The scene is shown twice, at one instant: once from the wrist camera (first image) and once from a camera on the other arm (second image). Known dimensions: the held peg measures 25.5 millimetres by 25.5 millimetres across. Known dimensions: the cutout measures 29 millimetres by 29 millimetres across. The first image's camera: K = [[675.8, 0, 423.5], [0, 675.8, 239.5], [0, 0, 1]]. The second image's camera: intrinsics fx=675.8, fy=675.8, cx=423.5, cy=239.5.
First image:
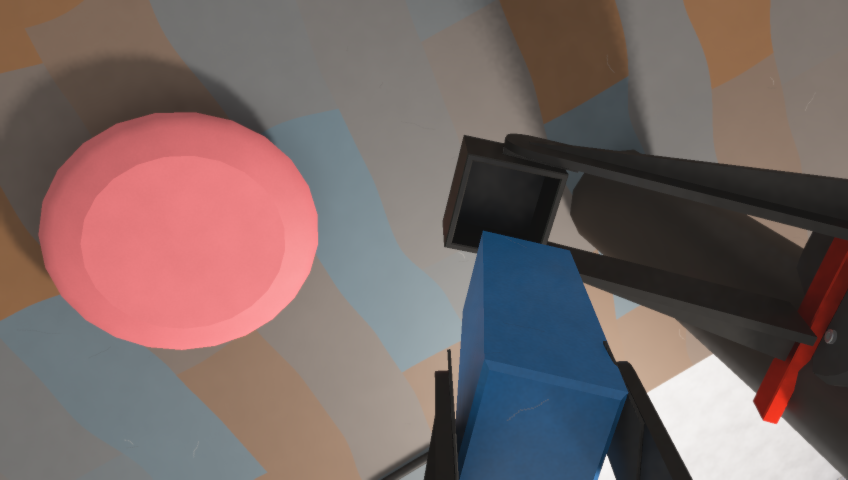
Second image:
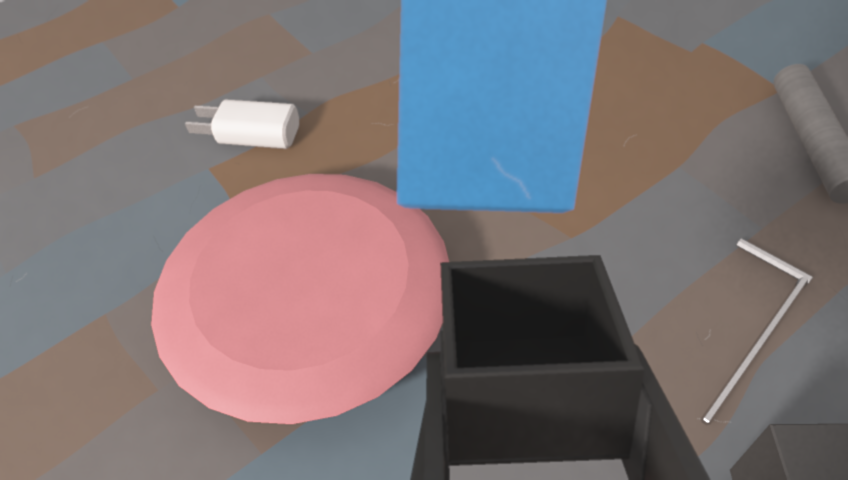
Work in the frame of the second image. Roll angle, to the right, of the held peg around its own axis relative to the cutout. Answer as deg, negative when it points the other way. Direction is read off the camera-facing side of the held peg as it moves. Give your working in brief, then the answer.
Across its tip, its midline runs from (406, 177) to (549, 182)
Matched to the cutout, that would run from (406, 177) to (549, 182)
So it's rolled about 0°
=> 0

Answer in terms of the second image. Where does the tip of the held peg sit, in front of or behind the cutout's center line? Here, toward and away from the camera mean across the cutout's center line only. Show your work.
The second image: tip at (477, 180), cutout at (530, 308)
The first image: tip at (515, 279), cutout at (505, 212)
Let g be the gap along the axis, d the offset away from the second image's camera, and s the offset to the right in the second image
s ≈ -9.4 mm
In the second image it looks 20.1 mm out along the axis: 0.77 g + 0.63 d + 0.03 s = 20.1
In the first image it looks 19.8 mm out along the axis: 0.38 g - 0.56 d - 0.74 s = 19.8
Solving: g = 29.1 mm, d = -3.2 mm
=> in front

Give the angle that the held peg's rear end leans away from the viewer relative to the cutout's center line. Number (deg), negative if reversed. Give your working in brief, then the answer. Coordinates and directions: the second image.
If it were straight, the held peg would be seen about 61° from end-on
It's seen about 68° from end-on
Its rear end leans 68 - 61 = 7° away from the viewer, so its tip points toward the viewer
=> 7

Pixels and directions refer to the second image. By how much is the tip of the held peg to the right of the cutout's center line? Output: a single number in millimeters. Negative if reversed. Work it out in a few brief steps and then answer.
Tip at (477, 180), cutout at (530, 308)
Gap along the axis ≈ 29.1 mm
Pushed straight in, it lands at (479, 318)
Its miss has a component of 51.1 px to the left
Scale that way ≈ 5.41 px/mm
Offset = 51.1 / 5.41 = 9.4 mm
=> -9.4

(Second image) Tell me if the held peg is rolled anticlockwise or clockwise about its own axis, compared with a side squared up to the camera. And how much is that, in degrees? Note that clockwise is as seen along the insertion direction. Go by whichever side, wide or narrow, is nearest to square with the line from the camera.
anticlockwise, 6°

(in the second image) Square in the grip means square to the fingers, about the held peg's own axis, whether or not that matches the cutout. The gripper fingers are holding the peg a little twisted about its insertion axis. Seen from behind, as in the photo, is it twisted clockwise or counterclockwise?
Clockwise

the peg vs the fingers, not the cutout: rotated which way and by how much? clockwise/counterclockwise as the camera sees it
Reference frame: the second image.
clockwise, 16°

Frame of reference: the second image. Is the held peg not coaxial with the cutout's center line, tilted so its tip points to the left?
yes
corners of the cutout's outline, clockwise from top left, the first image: (472, 161), (560, 179), (535, 259), (451, 243)
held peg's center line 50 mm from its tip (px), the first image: (525, 357)
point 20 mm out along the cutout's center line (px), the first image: (512, 236)
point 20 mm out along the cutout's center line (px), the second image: (534, 217)
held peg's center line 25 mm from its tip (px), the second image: (491, 19)
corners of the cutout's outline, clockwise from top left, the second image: (450, 266), (592, 260), (628, 359), (456, 366)
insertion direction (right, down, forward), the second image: [0.06, 0.83, 0.55]
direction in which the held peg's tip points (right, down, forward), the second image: [-0.04, 0.89, 0.46]
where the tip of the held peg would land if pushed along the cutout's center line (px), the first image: (504, 240)
